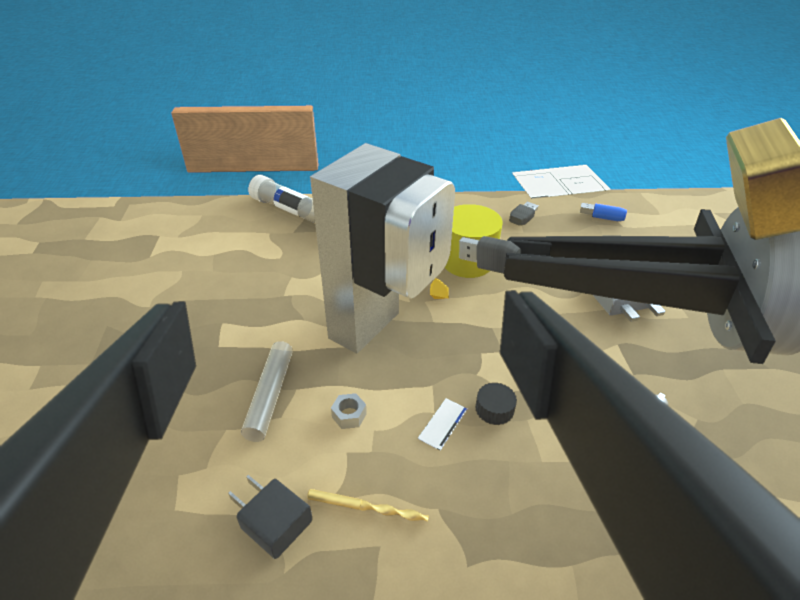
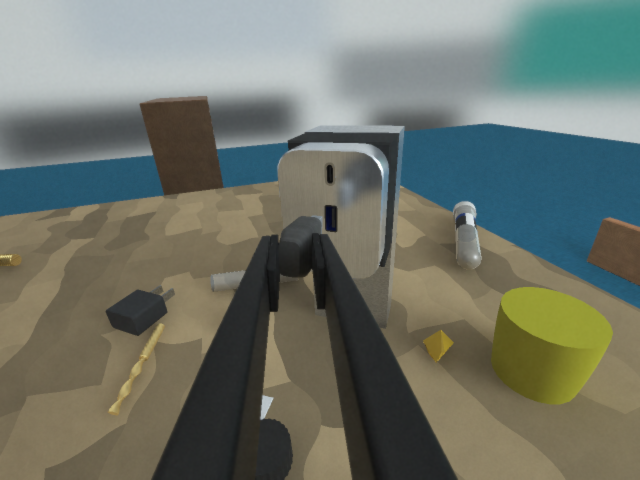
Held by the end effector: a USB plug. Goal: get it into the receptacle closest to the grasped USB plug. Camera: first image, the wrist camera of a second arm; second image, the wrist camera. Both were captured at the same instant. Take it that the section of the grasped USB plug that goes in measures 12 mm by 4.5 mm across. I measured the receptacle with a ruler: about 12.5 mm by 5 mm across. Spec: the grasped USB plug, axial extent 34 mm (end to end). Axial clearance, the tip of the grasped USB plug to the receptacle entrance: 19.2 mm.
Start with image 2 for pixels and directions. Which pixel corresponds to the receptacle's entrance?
[331, 218]
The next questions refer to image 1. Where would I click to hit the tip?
[461, 247]
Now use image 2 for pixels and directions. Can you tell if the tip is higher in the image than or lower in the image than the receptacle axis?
higher
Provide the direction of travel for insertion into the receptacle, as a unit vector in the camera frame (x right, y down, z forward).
[0.32, -0.44, 0.84]
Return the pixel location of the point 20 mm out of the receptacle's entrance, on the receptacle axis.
[317, 236]
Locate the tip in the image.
[317, 229]
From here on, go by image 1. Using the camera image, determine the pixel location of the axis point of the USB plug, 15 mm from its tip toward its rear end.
[485, 253]
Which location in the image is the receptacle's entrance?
[432, 241]
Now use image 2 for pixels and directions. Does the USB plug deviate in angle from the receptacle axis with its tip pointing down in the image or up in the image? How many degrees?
8 deg down
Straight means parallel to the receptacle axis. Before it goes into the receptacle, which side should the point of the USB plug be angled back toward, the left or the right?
It should be angled back toward the right.
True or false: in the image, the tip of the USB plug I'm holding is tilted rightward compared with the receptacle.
False
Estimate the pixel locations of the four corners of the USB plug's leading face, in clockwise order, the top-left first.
[312, 215], [322, 216], [321, 243], [311, 241]
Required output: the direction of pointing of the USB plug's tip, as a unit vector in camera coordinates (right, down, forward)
[0.26, -0.32, 0.91]
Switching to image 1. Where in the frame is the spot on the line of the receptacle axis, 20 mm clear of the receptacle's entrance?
[461, 252]
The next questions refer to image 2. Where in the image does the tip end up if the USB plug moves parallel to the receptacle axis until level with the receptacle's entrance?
[330, 212]
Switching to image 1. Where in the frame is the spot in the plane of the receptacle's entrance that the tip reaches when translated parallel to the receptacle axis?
[432, 236]
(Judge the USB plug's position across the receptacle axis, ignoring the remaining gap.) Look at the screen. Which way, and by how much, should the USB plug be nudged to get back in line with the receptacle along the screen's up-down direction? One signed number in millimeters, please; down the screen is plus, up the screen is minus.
+2.3 mm
